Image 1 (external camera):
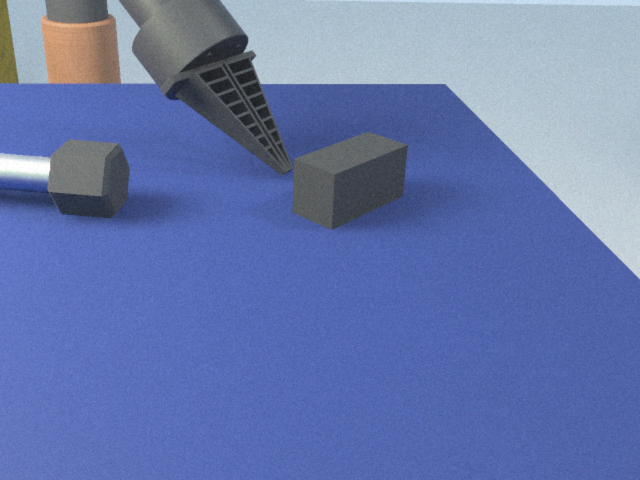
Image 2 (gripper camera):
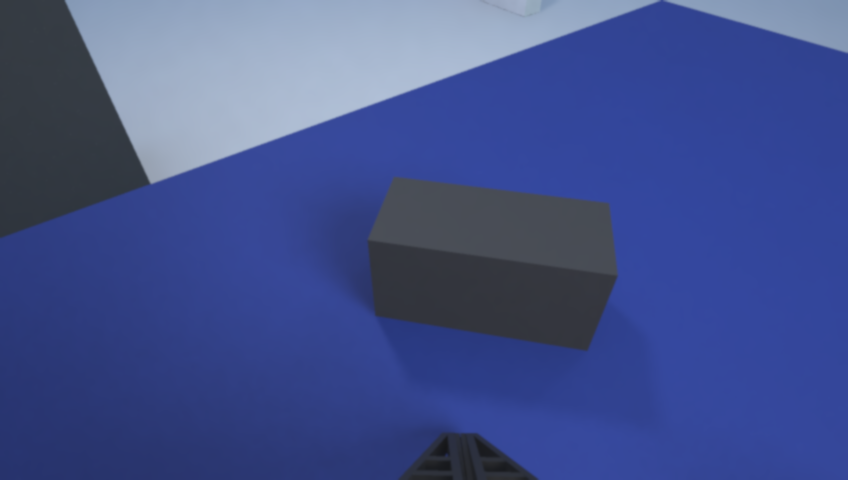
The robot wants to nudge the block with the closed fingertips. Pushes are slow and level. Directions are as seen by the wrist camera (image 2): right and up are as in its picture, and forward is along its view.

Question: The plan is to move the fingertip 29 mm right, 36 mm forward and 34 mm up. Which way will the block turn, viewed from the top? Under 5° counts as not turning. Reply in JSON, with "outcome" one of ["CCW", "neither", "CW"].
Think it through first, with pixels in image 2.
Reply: The push goes from (459, 440) to (530, 310).
In image 2, it goes mostly up.
The center of mass is at (488, 261). Projected to the push's height, it's at (484, 287).
The push's line passes right of the center of mass.
Pushing up, right of the center of mass, turns it counterclockwise.
Answer: {"outcome": "CCW"}

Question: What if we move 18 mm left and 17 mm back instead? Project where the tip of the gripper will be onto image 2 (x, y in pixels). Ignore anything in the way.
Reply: (396, 467)
